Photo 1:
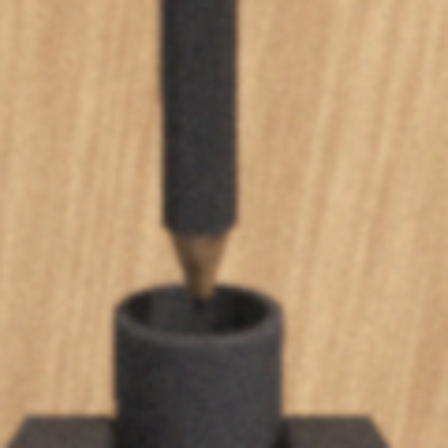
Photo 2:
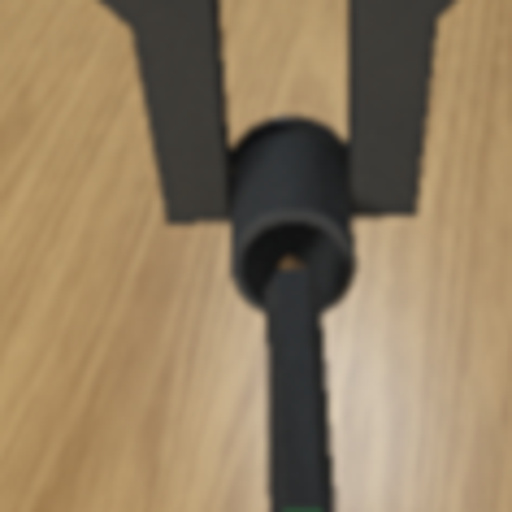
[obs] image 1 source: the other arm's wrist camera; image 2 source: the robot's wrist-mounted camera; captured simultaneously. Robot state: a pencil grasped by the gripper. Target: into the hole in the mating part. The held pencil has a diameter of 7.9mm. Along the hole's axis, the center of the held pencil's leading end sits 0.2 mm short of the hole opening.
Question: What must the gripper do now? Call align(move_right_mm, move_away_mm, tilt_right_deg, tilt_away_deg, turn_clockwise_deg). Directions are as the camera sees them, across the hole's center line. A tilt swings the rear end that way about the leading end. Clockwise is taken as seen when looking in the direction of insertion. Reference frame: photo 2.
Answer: align(0.2, 2.0, 0, 0, 0)

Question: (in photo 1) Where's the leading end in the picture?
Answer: (199, 314)

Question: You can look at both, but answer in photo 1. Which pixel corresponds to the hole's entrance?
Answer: (198, 309)

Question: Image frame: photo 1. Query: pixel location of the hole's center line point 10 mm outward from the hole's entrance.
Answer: (198, 219)

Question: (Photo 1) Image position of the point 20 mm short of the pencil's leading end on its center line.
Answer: (199, 128)

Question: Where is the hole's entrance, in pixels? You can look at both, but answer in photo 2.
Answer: (293, 267)

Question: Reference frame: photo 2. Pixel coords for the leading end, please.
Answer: (291, 256)

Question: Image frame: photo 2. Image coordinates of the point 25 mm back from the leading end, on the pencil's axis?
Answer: (295, 352)

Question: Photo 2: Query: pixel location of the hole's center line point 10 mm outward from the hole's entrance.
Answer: (294, 304)

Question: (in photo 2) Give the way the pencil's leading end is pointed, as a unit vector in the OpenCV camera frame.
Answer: [-0.03, -0.61, 0.79]

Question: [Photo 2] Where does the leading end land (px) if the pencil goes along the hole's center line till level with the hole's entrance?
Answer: (291, 255)

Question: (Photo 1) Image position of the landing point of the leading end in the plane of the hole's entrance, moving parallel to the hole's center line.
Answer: (199, 316)
